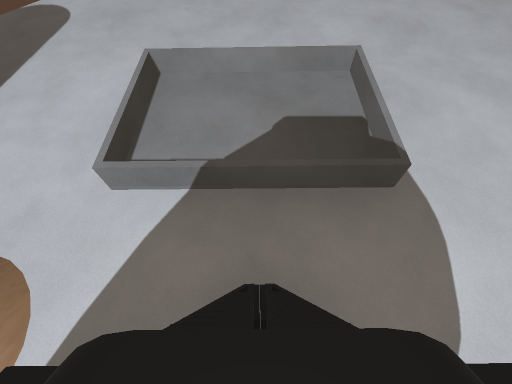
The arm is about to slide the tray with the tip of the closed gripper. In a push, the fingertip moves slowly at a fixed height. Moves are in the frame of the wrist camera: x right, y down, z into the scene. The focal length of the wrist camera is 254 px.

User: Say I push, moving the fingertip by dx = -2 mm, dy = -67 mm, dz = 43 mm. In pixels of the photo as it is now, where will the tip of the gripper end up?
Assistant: [254, 147]

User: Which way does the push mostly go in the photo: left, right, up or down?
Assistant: up

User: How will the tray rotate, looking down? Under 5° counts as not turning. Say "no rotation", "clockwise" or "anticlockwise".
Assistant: no rotation
